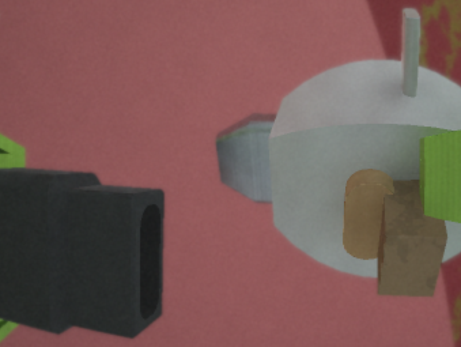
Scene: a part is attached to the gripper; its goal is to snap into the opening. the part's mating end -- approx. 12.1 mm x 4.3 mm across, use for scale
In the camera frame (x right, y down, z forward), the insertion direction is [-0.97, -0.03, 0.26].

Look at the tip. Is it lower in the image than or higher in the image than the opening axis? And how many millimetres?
13.6 mm higher
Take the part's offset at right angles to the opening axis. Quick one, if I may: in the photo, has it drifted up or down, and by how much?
Up, 13.6 mm
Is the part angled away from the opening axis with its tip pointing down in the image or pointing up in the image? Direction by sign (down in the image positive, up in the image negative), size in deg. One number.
0
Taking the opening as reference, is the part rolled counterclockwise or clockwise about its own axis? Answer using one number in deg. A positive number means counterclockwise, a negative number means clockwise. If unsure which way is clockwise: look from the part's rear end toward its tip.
31
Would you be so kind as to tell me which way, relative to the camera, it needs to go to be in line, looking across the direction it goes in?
Toward the camera
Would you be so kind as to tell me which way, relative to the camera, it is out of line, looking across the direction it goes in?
Away from the camera
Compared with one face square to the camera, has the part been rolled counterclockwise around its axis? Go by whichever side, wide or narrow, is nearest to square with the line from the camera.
yes
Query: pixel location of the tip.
[220, 158]
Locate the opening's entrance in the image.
[150, 262]
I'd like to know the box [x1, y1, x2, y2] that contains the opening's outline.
[139, 204, 160, 319]
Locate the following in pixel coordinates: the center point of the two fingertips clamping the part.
[404, 171]
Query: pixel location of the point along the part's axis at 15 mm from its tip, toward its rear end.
[336, 162]
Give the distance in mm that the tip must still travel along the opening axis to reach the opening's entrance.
5.9 mm
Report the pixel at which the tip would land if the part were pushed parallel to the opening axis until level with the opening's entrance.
[178, 156]
